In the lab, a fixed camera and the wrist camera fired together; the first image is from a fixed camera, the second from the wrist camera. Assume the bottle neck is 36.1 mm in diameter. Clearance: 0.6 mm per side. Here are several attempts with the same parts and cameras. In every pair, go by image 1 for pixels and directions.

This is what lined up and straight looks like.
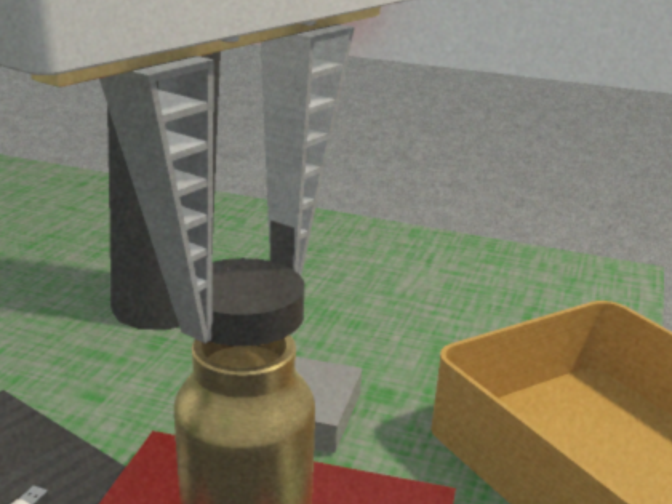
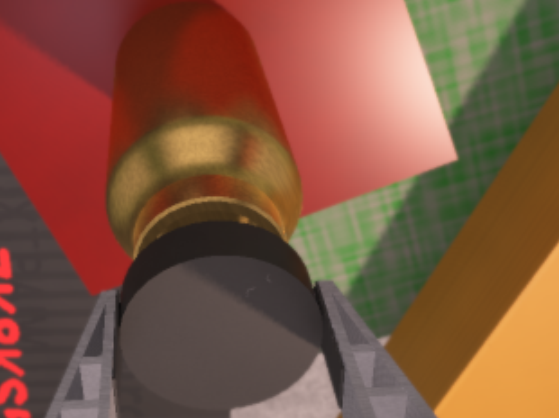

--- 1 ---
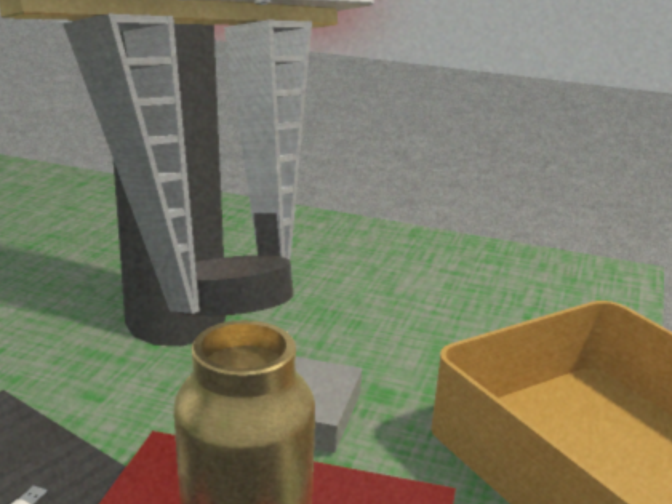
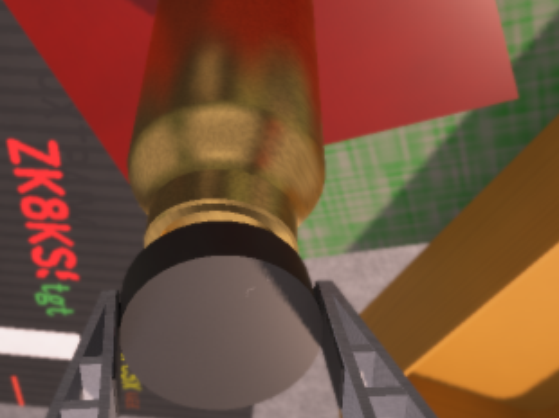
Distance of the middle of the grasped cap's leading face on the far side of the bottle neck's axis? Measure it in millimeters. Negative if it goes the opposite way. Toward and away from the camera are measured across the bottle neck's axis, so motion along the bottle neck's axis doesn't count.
3
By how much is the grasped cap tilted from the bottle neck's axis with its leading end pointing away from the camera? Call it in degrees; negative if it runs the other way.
-15.6
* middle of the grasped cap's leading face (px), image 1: (233,301)

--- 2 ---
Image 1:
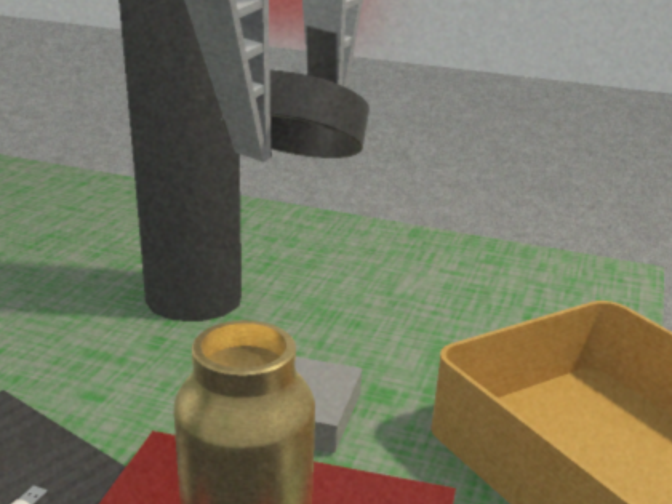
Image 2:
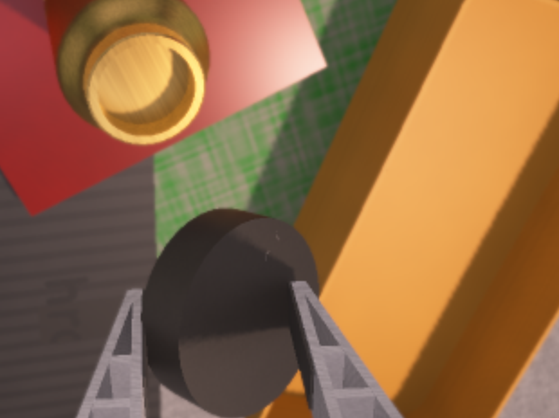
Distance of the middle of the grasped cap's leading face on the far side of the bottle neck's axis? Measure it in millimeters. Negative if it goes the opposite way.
-12
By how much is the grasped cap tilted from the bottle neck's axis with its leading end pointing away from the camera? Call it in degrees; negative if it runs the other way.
-31.5
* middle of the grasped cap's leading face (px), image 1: (292,137)

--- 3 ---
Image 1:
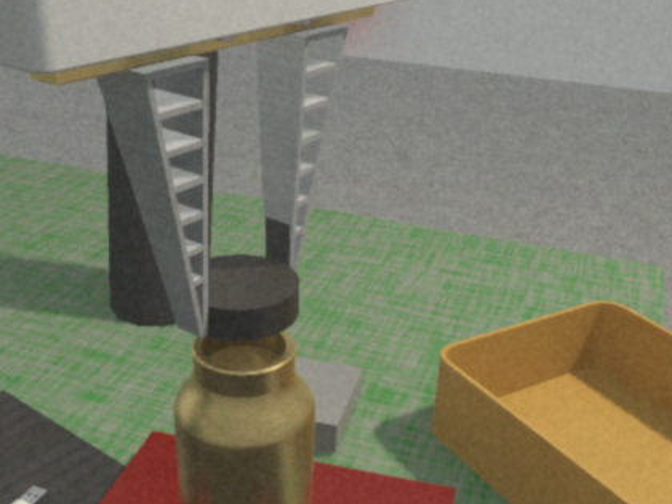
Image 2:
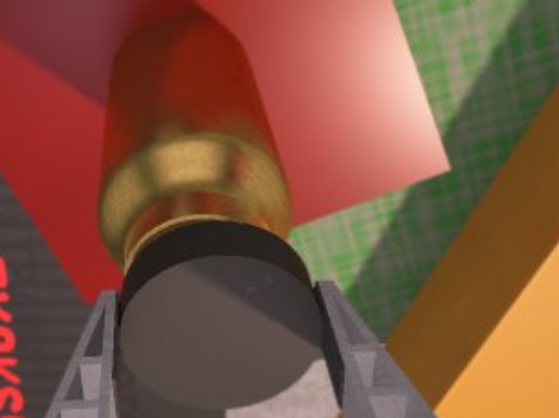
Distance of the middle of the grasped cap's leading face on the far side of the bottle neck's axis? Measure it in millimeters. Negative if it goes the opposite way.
4
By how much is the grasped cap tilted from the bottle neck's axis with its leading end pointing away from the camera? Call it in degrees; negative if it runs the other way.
0.0
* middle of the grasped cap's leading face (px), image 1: (239,311)

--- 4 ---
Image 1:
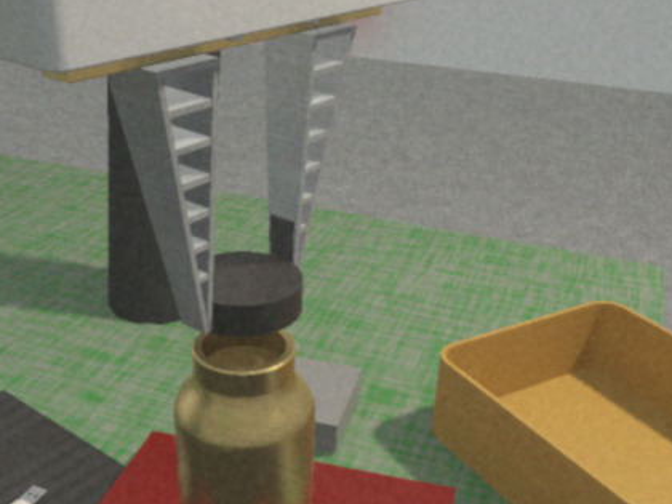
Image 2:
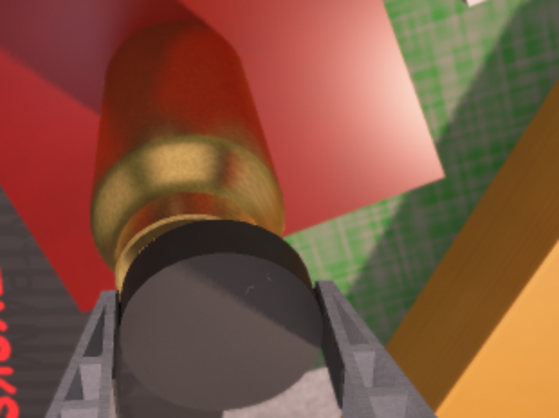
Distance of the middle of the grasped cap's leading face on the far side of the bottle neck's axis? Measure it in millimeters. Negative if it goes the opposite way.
6
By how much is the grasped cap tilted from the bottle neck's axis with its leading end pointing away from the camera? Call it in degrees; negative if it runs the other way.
0.0
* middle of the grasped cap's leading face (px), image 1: (243,307)

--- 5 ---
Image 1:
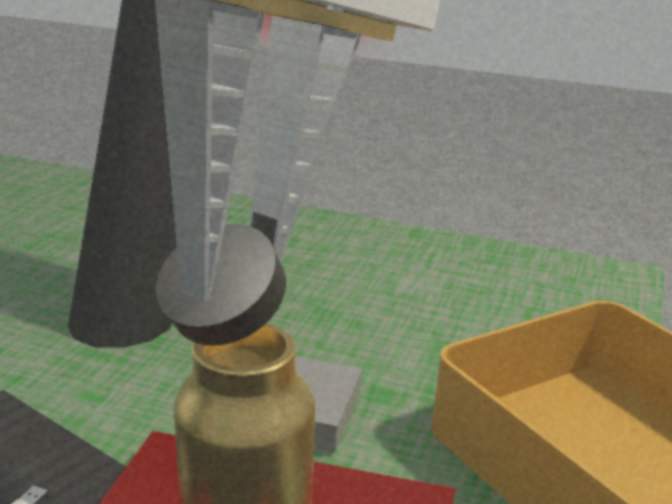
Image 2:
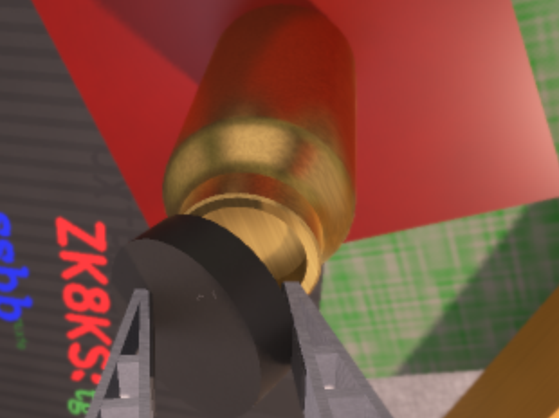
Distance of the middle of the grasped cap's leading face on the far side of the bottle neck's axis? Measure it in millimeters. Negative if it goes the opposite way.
0
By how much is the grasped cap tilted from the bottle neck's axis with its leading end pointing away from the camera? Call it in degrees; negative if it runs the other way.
23.6
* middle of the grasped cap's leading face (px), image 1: (228,294)
